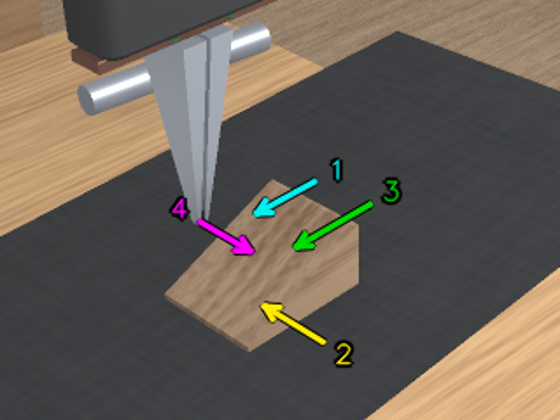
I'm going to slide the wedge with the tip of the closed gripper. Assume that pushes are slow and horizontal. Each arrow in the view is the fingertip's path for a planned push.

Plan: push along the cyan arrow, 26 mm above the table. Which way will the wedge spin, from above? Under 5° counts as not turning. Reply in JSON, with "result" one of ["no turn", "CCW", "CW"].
{"result": "CCW"}
